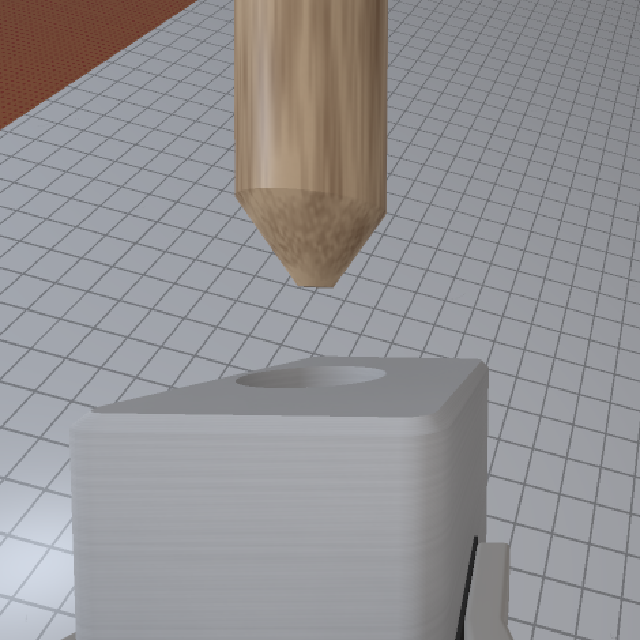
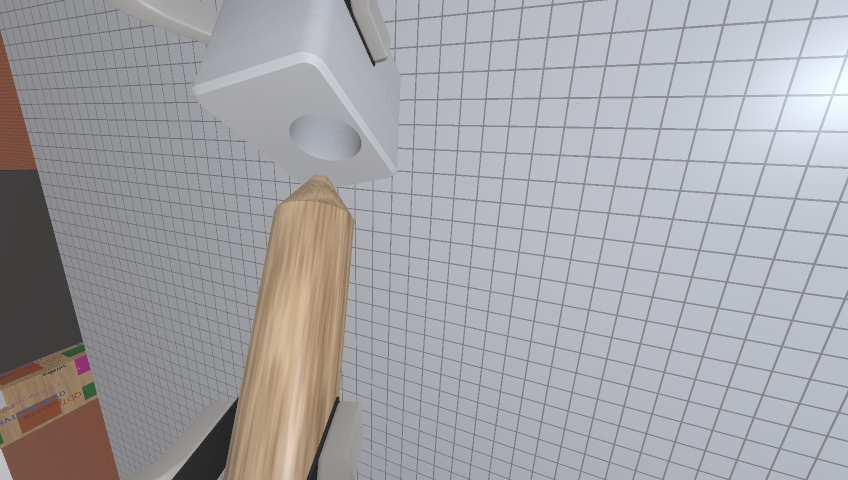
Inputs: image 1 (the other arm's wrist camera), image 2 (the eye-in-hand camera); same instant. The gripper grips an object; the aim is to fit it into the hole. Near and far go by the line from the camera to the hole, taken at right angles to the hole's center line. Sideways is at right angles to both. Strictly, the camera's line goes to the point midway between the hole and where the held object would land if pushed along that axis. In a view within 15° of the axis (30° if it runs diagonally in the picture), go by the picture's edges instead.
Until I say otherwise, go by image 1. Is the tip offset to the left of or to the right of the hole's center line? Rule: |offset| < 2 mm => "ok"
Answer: ok
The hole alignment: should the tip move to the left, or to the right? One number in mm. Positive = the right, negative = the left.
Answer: 0
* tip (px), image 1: (315, 287)
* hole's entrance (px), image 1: (316, 375)
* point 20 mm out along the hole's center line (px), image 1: (315, 268)
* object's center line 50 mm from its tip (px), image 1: (316, 10)
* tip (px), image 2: (321, 179)
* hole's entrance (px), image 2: (326, 139)
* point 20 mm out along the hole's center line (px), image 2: (319, 188)
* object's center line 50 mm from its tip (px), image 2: (300, 332)
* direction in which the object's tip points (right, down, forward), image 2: [0.00, -0.93, 0.36]
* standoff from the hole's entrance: 17 mm
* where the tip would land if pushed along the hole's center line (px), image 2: (326, 139)
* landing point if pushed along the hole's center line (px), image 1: (316, 375)
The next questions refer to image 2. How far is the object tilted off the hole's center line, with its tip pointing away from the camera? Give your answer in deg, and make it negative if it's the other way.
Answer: -1
